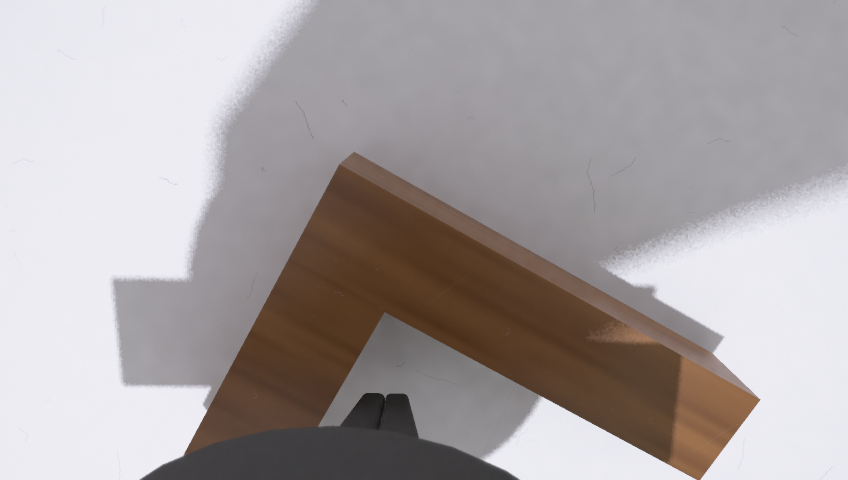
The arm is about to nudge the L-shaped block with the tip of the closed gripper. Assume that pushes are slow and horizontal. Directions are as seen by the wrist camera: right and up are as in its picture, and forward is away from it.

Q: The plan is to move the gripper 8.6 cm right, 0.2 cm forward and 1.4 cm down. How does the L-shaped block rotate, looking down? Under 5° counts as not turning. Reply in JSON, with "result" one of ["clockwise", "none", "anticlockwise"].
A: {"result": "none"}

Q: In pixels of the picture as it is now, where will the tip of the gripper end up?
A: [754, 460]
